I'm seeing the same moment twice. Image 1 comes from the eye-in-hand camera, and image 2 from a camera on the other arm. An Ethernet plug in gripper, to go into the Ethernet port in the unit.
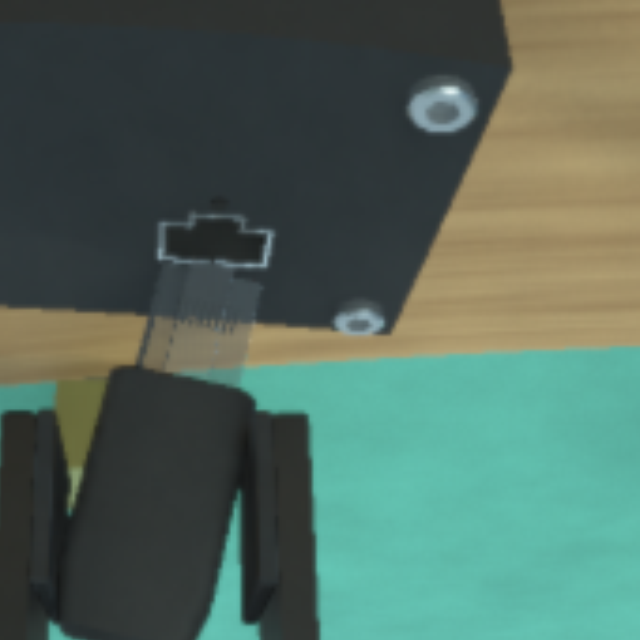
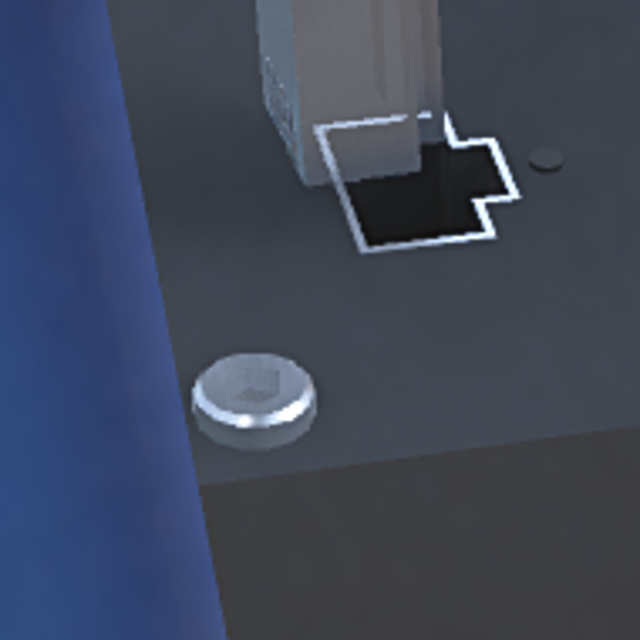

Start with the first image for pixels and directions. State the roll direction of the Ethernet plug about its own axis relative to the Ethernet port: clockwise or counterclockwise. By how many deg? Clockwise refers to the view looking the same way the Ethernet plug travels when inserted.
0 degrees
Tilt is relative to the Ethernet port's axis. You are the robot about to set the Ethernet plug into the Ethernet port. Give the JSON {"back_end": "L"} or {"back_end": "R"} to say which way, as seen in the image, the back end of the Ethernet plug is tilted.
{"back_end": "L"}
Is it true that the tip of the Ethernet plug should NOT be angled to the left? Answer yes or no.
no
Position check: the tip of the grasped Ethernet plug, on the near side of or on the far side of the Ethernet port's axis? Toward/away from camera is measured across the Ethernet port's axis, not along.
far side
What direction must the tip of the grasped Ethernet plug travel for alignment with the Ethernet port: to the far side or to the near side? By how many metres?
near side, 0.0036 m
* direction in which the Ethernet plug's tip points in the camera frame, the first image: [0.22, -0.92, 0.32]
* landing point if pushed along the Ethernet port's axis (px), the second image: (342, 188)
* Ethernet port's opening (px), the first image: (214, 245)
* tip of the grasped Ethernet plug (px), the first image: (211, 285)
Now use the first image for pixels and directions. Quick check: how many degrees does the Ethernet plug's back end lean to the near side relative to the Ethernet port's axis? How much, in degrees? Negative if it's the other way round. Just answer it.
-1
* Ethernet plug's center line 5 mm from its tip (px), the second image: (335, 57)
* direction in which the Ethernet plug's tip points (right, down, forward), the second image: [0.01, 0.81, 0.59]
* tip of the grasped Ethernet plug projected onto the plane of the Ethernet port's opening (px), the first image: (212, 261)
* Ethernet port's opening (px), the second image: (403, 181)
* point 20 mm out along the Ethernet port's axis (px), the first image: (205, 400)
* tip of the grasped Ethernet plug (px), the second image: (341, 139)
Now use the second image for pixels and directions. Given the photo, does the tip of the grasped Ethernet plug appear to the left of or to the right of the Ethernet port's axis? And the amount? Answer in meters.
left, 0.0035 m
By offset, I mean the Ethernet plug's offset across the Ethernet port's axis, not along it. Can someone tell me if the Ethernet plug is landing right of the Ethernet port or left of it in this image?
It's landing left of it.
